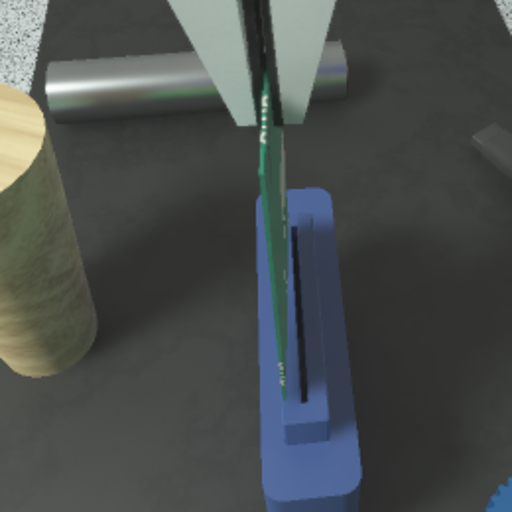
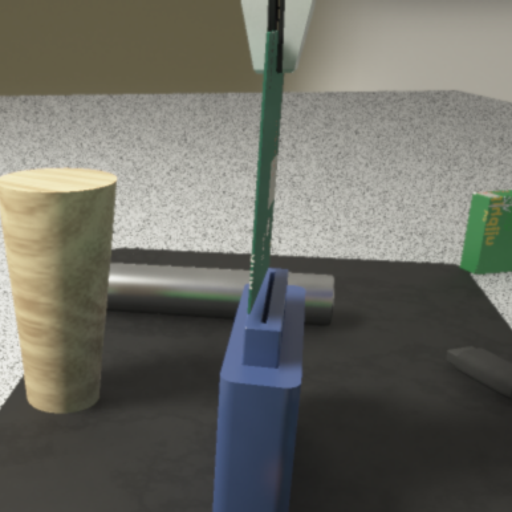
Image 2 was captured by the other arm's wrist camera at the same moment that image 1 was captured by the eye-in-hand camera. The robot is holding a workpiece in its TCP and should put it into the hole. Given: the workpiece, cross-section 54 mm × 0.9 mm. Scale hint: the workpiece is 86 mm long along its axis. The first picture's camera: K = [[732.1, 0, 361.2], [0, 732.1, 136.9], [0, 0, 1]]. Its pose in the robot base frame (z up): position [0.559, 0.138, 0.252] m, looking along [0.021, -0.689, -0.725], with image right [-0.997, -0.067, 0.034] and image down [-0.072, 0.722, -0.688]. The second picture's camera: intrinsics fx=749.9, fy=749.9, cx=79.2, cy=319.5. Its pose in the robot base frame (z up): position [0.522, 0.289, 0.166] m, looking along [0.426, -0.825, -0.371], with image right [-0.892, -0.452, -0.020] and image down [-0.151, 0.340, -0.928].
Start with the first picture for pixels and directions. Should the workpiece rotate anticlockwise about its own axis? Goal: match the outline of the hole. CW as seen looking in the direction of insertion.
Yes
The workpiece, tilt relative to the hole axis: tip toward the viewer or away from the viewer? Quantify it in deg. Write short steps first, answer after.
If it were straight, the workpiece would be seen about 31° from end-on
It's seen about 31° from end-on
Its top leans 31 - 31 = 0°
Final answer: 0°
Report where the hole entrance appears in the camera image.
(298, 306)
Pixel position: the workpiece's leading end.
(285, 304)
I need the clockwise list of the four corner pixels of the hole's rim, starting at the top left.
(291, 228), (296, 228), (307, 398), (301, 399)
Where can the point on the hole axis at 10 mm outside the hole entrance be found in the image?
(297, 286)
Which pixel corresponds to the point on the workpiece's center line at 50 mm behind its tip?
(276, 186)
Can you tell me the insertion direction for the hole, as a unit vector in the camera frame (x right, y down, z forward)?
[-0.03, 0.69, 0.72]
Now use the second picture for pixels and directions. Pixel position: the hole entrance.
(268, 295)
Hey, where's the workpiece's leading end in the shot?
(259, 288)
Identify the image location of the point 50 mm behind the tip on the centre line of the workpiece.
(269, 146)
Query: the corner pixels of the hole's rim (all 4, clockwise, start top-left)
(270, 272), (274, 272), (266, 322), (261, 321)
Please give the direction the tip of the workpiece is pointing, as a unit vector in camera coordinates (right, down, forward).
[0.02, 0.93, 0.37]
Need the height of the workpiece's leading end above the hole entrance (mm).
2.7 mm
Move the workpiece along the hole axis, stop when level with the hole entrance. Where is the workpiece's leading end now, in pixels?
(258, 295)
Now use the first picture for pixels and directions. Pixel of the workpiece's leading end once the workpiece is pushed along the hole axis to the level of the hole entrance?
(286, 309)
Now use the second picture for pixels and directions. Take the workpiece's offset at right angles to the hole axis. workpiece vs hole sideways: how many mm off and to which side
3.4 mm, left
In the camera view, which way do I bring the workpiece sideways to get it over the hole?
To the right
